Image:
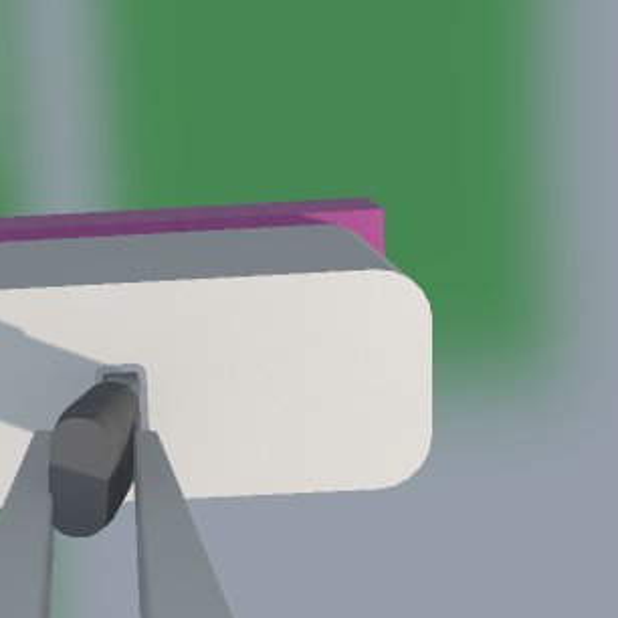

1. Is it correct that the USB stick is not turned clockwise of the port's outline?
No

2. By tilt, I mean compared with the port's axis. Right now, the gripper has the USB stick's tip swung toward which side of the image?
Right

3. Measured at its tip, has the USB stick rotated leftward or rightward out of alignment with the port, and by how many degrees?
Rightward, 8°

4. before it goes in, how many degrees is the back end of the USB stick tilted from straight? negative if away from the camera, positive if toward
+10°
